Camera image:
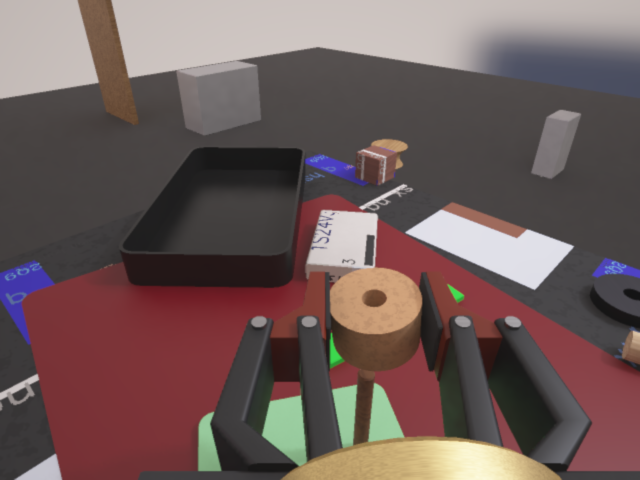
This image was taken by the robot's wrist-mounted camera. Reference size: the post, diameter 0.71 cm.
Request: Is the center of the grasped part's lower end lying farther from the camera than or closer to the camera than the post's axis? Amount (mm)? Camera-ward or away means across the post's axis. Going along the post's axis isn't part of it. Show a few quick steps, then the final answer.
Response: Lower end at (375, 335), post at (366, 373)
Gap along the axis ≈ 23.6 mm
Pushed straight on, it lands at (371, 378)
Its miss has a component of 4.5 px closer to the camera
Scale that way ≈ 1.95 px/mm
Offset = 4.5 / 1.95 = 2.3 mm
So: 2.3 mm closer
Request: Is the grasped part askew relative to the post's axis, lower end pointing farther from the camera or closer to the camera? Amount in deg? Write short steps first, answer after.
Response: If it were straight, the grasped part would be seen about 46° from end-on
It's seen about 41° from end-on
Its upper end leans 46 - 41 = 5° closer to the camera, so its lower end points farther from the camera
So: 5 degrees farther
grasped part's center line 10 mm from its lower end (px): (374, 316)
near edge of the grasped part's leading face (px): (373, 371)
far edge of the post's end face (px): (366, 367)
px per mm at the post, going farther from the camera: 1.9
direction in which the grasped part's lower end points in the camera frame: [0.10, 0.80, 0.59]
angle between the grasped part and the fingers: 88 degrees
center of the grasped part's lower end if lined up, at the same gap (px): (369, 330)
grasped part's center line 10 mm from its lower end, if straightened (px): (377, 315)
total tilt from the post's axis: 7 degrees
